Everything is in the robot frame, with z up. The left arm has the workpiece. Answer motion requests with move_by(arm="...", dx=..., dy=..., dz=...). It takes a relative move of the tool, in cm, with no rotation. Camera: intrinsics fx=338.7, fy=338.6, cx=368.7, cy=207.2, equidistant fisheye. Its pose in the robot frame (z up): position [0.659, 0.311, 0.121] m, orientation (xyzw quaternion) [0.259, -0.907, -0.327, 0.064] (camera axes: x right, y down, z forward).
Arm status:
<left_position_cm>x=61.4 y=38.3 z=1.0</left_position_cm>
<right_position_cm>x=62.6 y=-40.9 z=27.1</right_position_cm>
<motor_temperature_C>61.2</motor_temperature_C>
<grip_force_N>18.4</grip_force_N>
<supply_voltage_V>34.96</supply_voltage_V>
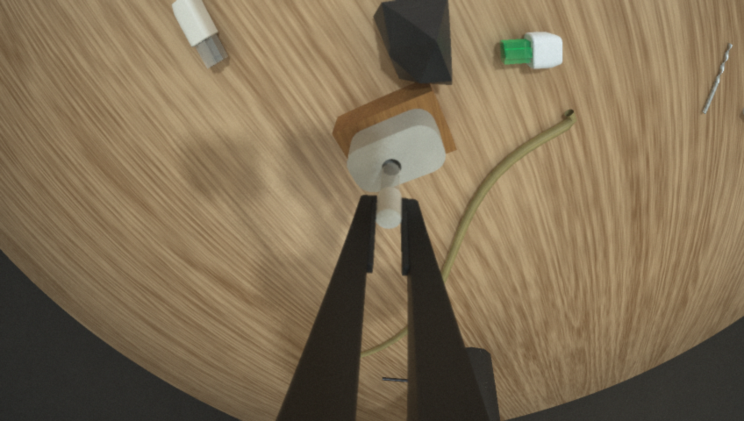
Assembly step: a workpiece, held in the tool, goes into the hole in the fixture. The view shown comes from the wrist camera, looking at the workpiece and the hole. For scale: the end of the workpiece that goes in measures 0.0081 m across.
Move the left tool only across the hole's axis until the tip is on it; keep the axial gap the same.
move_by(arm="left", dx=0.0, dy=0.0, dz=0.0)
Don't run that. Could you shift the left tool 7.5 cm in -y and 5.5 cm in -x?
move_by(arm="left", dx=-5.5, dy=-7.5, dz=0.0)
